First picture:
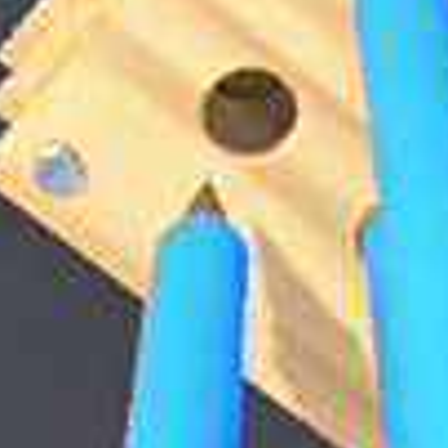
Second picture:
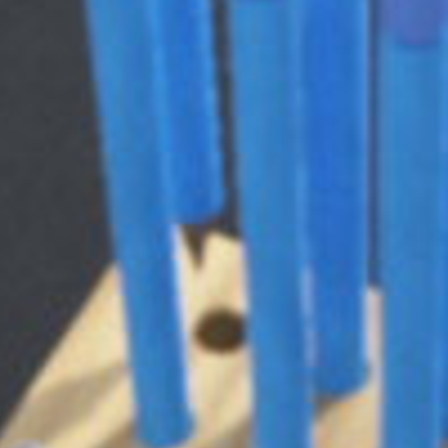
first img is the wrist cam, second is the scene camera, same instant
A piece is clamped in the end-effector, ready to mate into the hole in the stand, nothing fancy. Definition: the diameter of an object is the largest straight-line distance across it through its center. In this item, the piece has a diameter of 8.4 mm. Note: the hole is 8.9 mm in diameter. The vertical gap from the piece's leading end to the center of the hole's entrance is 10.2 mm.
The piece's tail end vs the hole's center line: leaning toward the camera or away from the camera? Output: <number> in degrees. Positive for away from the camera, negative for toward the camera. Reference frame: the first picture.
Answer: 0

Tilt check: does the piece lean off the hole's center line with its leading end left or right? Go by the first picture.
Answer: Right

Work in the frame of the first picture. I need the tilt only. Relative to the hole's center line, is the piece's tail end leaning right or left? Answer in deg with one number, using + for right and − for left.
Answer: -2

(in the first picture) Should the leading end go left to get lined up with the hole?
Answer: No

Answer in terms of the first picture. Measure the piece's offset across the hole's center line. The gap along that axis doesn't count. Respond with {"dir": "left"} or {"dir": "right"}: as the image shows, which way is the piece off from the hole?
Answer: {"dir": "left"}

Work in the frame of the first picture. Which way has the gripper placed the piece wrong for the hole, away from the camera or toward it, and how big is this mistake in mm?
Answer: Away from the camera, 2.1 mm.

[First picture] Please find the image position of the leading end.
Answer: (208,185)

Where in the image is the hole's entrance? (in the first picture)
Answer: (250,116)

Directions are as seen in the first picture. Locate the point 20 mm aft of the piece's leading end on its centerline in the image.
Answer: (198,285)

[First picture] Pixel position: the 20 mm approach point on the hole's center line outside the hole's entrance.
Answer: (253,209)

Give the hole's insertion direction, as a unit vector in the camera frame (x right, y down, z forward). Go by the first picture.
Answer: [0.04, -0.56, 0.82]

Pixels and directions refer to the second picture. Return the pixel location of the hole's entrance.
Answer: (222,330)

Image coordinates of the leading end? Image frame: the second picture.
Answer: (198,270)

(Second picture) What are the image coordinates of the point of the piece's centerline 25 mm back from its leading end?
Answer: (188,153)

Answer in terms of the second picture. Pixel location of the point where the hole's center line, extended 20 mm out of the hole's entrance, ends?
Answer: (216,244)

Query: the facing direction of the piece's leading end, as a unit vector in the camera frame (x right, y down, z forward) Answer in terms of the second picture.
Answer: [0.00, 0.68, 0.74]

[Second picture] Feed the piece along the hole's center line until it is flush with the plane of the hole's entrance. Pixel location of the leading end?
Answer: (201,313)

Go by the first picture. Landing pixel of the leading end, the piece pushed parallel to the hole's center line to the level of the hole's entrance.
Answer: (208,139)

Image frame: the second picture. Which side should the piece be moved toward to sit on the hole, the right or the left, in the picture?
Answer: right

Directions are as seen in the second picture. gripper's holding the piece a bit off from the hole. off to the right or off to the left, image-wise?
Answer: to the left
